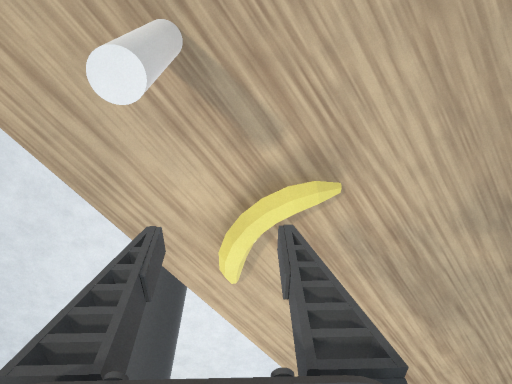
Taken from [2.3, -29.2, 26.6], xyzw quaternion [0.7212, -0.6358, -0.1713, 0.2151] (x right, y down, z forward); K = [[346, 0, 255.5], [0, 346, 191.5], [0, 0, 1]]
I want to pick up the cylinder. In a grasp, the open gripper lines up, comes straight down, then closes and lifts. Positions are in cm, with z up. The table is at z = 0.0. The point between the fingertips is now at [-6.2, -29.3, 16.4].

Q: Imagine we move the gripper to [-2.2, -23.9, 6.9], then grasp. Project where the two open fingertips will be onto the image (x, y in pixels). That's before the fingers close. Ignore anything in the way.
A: [95, 57] and [176, 57]

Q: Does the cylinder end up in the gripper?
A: Yes.

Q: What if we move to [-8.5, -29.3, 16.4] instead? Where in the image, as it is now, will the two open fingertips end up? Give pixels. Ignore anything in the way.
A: [164, 282] and [268, 280]

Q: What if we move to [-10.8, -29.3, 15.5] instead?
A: [168, 302] and [260, 301]

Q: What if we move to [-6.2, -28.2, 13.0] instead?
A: [153, 189] and [247, 188]

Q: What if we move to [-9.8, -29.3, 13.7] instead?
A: [174, 261] and [261, 260]
